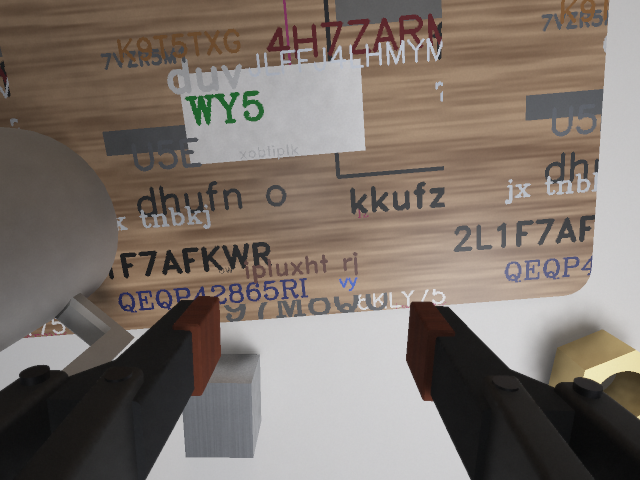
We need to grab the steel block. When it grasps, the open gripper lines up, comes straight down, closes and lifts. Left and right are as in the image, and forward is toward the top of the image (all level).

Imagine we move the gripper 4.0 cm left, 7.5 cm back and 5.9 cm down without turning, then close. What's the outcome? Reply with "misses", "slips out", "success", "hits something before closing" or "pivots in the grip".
success

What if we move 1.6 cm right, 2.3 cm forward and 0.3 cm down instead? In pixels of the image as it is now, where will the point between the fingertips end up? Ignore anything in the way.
[369, 251]

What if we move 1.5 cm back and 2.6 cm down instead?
[315, 336]

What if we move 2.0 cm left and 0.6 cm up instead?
[244, 338]

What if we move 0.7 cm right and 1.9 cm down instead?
[334, 305]
